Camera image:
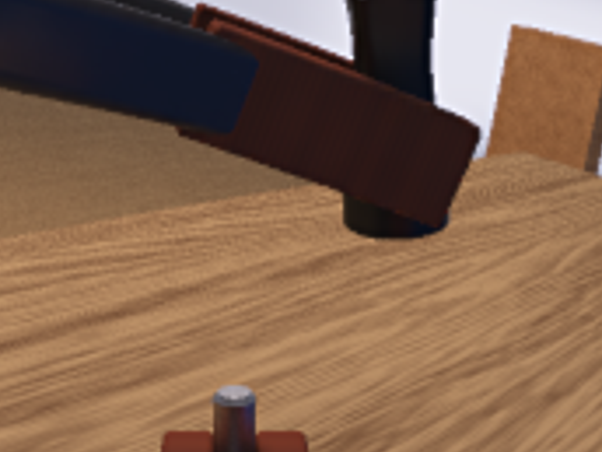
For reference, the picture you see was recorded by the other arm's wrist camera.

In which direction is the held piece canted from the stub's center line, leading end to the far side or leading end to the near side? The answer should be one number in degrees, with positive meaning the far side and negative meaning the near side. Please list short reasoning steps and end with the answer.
If it were straight, the held piece would be seen about 75° from end-on
It's seen about 71° from end-on
Its back end leans 75 - 71 = 4° to the near side, so its leading end points to the far side
Answer: 4

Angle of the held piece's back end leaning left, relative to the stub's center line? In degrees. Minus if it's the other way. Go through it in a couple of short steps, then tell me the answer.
Leading end at [396, 222]
30 mm back along its center line: [389, 14]
If it were straight, that would be at [404, 13]
The difference has a component of 16.1 px left
At about 7.28 px/mm, that's 16.1 / 7.28 = 2.2 mm
Its back end leans asin(2.2 / 30) = 4° that way, so its leading end points right
Answer: 4

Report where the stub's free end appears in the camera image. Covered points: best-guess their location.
[234, 391]

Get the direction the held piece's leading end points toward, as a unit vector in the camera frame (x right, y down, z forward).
[0.08, 0.92, 0.39]

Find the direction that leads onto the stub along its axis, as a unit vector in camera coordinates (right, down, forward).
[0.00, 0.94, 0.33]

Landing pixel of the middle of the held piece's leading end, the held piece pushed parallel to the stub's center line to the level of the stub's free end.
[386, 391]
